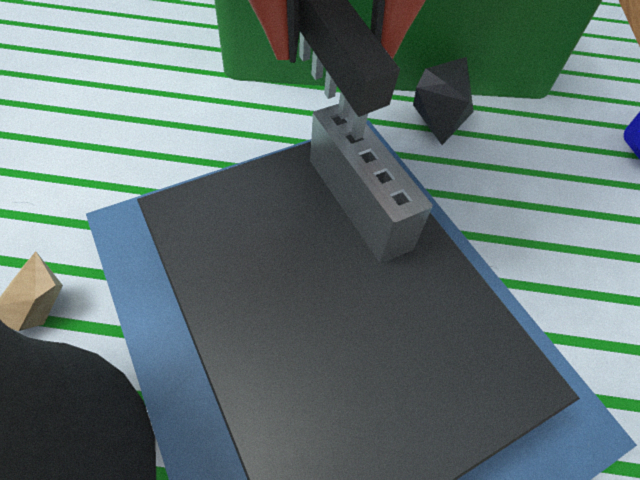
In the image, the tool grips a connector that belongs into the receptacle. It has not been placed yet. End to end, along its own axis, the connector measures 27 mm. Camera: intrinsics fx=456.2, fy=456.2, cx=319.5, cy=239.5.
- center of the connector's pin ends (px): x=329, y=95
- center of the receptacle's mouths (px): x=368, y=155
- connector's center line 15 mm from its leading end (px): x=334, y=54
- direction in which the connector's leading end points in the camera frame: [-0.06, 0.41, 0.91]
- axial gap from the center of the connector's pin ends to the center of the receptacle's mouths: 2.7 mm
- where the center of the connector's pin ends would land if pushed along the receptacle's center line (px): x=329, y=102

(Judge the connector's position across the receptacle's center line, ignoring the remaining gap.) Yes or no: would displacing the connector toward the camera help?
Yes

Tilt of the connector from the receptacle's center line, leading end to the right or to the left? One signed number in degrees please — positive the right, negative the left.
-1.5

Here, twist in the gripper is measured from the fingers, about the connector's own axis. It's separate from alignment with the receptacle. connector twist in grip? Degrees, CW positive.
-29.8°

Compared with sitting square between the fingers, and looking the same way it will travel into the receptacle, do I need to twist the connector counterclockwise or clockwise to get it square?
clockwise

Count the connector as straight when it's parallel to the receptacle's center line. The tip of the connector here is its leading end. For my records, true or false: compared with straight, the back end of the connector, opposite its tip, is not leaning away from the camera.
True

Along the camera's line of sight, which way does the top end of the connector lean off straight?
Toward the camera
